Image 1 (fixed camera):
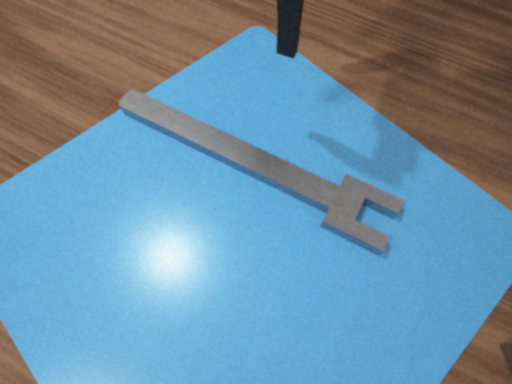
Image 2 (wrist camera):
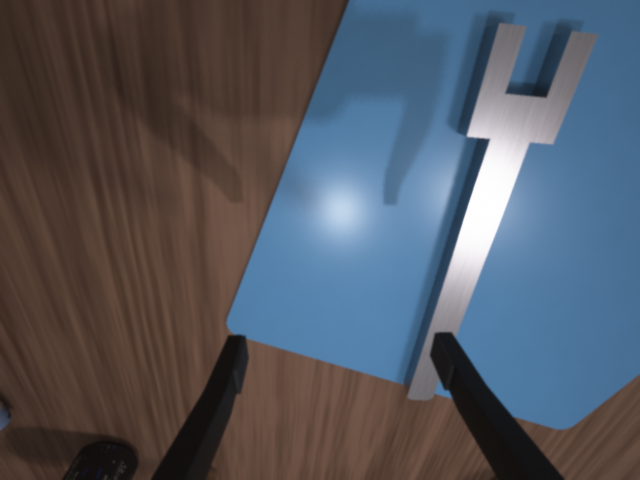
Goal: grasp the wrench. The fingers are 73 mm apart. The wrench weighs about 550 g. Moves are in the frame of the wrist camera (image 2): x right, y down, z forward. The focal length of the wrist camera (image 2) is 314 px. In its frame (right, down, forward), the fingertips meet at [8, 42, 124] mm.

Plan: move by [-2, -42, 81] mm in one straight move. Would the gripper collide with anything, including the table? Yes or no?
Yes
